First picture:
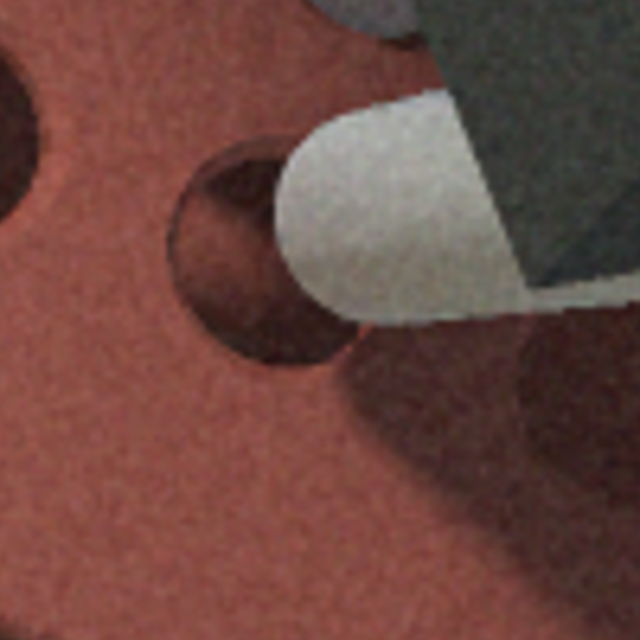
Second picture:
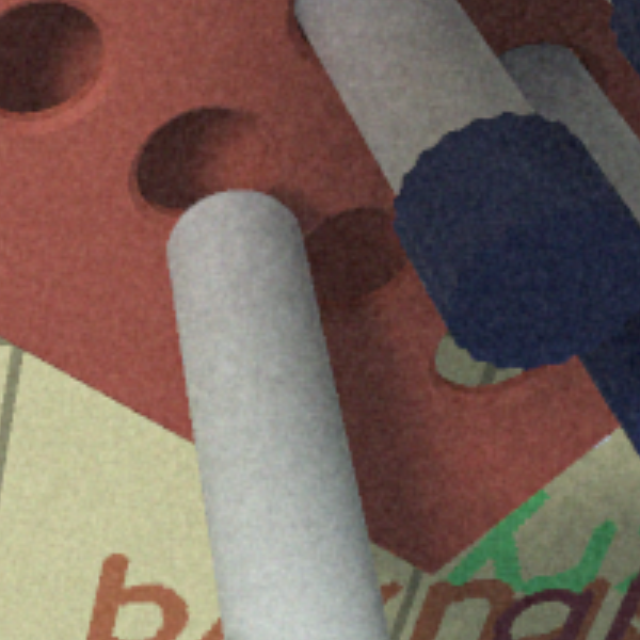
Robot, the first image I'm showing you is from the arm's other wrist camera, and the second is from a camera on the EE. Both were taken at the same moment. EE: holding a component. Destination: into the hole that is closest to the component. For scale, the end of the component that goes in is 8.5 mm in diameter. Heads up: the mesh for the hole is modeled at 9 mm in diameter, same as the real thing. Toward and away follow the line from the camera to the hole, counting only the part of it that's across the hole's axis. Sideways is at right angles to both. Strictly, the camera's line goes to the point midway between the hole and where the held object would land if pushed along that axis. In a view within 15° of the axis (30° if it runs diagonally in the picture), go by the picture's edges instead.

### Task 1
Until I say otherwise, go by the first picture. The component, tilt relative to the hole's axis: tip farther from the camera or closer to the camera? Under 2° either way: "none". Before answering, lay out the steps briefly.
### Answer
If it were straight, the component would be seen about 27° from end-on
It's seen about 20° from end-on
Its back end leans 27 - 20 = 7° closer to the camera, so its tip points farther from the camera
Final answer: farther
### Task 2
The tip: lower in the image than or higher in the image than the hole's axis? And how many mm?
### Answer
higher, 0.2 mm
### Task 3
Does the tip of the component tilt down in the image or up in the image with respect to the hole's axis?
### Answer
up
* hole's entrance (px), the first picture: (290, 257)
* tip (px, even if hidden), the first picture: (374, 218)
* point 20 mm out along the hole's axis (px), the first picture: (521, 163)
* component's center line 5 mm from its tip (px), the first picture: (422, 209)
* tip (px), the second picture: (231, 235)
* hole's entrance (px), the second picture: (204, 170)
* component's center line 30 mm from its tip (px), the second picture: (293, 573)
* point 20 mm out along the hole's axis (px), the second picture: (280, 341)
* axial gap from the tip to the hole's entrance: 8.4 mm
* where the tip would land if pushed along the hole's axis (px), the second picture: (201, 168)
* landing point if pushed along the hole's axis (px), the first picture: (284, 255)
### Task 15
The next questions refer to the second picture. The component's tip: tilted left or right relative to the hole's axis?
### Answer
right
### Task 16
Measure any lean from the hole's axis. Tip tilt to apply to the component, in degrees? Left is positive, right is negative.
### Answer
+8°
